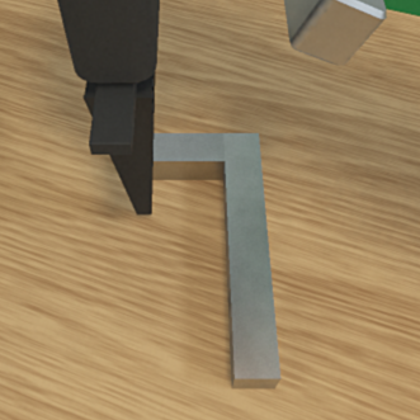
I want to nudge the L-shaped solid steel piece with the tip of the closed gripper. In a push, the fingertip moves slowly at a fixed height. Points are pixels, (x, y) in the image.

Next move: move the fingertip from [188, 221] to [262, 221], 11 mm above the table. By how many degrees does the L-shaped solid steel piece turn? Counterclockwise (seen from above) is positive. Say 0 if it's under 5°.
0

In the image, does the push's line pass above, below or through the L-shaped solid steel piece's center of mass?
Through it

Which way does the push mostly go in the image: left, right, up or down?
right
